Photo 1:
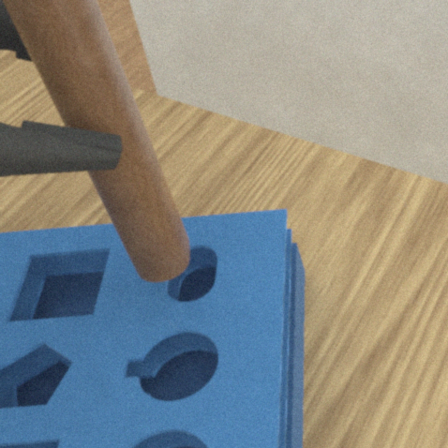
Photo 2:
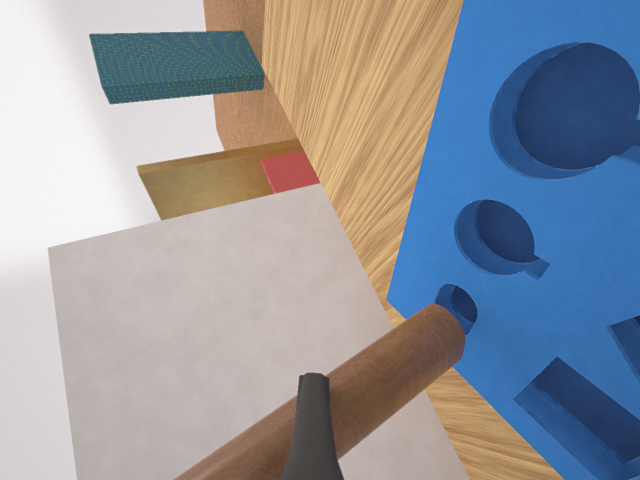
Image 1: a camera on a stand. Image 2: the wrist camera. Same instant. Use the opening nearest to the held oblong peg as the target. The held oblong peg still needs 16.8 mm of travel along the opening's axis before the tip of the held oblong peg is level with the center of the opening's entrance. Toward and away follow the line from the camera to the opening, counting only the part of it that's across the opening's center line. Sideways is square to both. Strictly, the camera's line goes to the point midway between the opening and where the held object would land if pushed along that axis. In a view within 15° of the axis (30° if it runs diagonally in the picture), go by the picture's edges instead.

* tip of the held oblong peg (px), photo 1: (163, 255)
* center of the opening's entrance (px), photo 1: (192, 272)
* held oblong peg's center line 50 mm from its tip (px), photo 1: (120, 155)
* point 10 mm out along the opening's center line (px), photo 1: (185, 258)
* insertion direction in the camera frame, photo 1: [0.05, 0.61, 0.79]
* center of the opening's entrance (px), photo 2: (453, 311)
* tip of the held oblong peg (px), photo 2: (443, 332)
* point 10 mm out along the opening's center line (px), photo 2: (439, 320)
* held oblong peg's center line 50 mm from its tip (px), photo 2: (355, 398)
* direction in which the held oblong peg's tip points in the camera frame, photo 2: [0.84, -0.41, 0.35]
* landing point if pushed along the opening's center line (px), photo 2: (466, 316)
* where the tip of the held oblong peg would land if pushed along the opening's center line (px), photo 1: (176, 279)

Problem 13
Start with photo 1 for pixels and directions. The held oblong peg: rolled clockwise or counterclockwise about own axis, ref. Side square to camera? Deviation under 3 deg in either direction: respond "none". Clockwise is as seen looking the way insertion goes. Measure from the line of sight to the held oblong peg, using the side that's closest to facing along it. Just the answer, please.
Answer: clockwise

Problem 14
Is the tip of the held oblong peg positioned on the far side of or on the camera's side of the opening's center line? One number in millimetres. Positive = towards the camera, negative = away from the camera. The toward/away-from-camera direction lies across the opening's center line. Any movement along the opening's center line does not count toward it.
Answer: 0

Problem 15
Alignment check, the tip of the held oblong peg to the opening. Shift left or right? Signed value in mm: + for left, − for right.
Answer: -7

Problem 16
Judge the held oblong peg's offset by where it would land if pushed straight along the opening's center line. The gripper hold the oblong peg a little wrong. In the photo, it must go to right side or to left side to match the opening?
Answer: Right side

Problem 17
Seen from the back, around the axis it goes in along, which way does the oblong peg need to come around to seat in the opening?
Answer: Clockwise

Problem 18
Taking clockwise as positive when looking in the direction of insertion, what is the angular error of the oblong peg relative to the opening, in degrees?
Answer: -9°

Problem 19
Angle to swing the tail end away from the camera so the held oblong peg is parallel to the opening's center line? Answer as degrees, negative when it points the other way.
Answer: -6

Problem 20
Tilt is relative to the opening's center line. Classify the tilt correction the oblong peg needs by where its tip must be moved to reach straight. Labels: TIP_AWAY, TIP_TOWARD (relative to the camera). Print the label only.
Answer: TIP_AWAY

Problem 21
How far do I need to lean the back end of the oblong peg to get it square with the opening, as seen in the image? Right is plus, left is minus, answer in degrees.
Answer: -3°
